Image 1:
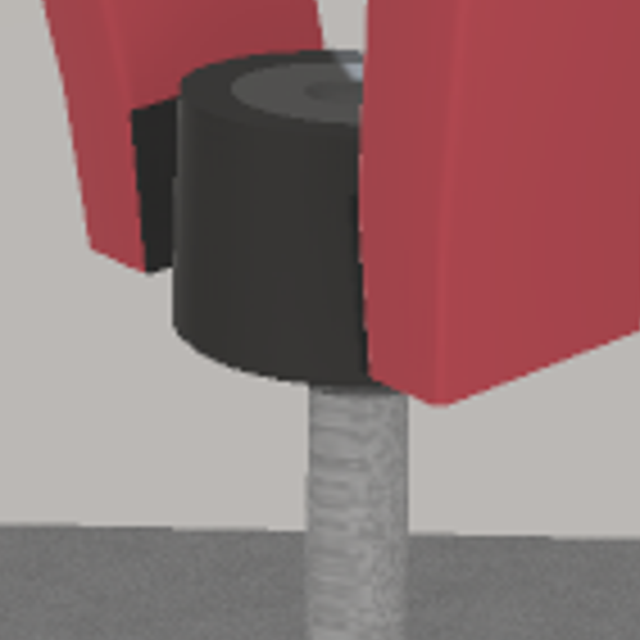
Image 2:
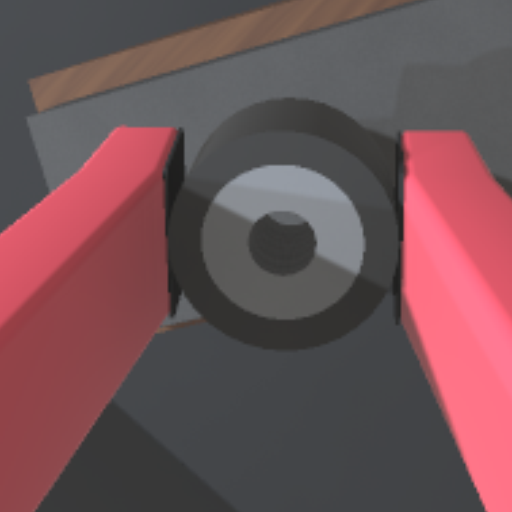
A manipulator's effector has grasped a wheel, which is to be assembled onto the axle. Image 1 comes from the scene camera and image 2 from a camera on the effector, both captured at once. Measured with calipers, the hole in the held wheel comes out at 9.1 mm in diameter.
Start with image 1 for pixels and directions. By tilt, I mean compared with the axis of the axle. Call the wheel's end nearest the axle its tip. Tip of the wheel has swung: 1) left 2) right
1

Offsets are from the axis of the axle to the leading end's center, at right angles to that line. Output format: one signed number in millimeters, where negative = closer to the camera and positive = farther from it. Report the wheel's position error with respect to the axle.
1.4

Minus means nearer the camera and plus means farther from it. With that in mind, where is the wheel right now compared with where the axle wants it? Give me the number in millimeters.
+1.4 mm

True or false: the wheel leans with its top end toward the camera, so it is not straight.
True

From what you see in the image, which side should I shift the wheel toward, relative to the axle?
The right

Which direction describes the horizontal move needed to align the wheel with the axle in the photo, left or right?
Right
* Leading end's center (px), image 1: (345, 333)
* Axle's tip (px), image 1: (358, 387)
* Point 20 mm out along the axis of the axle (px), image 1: (361, 159)
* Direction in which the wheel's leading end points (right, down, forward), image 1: [-0.03, 0.98, 0.19]
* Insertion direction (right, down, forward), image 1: [-0.01, 1.00, 0.06]
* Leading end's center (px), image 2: (290, 196)
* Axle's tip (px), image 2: (307, 190)
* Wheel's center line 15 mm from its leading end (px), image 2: (285, 227)
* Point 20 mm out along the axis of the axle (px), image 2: (284, 221)
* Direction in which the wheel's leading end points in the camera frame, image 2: [0.10, -0.24, 0.97]
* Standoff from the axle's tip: 0.45 cm
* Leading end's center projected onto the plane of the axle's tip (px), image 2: (296, 190)
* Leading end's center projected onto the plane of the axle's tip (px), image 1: (345, 384)

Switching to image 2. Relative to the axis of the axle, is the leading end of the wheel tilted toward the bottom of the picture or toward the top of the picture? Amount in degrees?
3.5 degrees up

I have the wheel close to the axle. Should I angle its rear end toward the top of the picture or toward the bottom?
Top

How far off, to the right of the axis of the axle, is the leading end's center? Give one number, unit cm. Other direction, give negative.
-0.19

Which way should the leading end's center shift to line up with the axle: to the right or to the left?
Right
